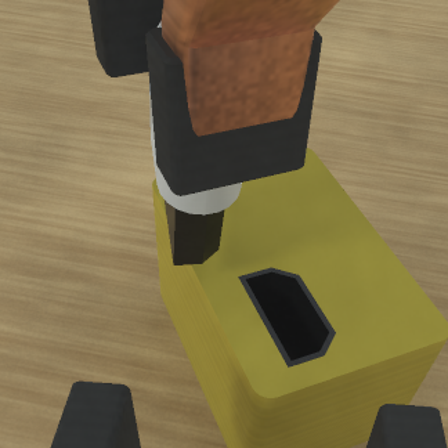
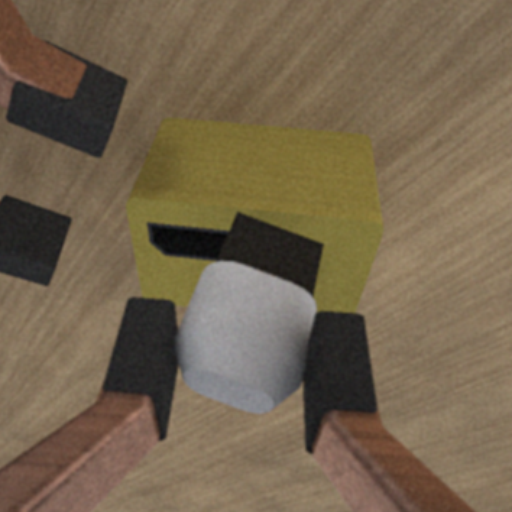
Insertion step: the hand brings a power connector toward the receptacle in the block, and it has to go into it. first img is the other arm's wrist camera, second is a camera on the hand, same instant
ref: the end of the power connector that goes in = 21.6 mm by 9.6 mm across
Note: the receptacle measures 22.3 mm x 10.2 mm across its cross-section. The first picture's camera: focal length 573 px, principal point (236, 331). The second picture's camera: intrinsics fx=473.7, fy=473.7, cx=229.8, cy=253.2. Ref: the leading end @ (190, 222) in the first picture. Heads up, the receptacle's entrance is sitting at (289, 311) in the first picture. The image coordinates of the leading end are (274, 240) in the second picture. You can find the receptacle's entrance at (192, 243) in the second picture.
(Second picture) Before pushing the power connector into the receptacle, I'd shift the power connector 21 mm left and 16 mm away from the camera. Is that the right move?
Not yet. Tilt the power connector's tail end 8 deg right, pivoting on its leading end. Roll it 12 deg counterclockwise, as seen from its tail end. Then make that move, and slide it straight in.
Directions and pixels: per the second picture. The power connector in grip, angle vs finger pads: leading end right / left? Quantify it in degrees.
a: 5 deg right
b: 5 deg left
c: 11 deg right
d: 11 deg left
c
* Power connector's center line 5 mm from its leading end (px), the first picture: (191, 205)
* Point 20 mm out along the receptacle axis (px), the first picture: (304, 240)
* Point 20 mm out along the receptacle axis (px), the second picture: (177, 299)
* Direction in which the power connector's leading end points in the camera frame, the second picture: [0.27, -0.69, 0.67]
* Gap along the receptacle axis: 9 mm
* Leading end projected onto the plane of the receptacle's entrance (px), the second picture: (277, 215)
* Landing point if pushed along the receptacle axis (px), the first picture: (191, 253)
